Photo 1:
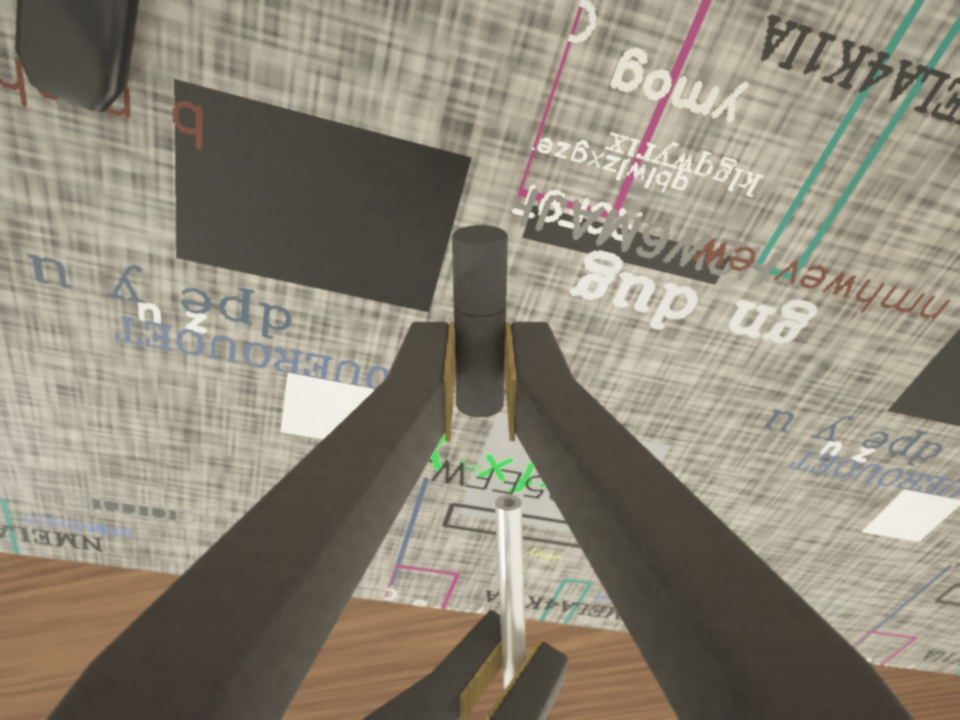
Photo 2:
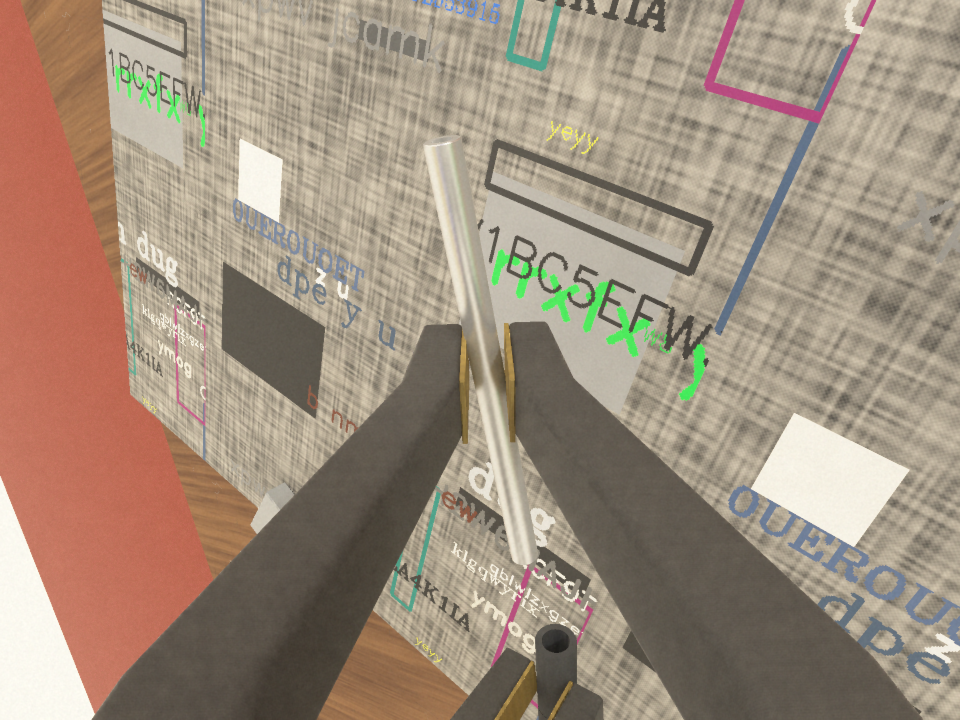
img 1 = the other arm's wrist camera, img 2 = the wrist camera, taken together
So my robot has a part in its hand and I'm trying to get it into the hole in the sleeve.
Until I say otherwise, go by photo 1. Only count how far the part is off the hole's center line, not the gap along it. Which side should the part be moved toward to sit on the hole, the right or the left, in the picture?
left
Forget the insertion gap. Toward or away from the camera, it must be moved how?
Away from the camera
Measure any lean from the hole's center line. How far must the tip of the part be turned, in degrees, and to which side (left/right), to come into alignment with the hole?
3.0 degrees, right
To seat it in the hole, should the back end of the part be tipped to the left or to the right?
left
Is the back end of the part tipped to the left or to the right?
right
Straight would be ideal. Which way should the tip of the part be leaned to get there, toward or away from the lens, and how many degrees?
Toward the lens, 6.5°
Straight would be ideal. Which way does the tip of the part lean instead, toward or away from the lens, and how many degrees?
Away from the lens, 6.5°
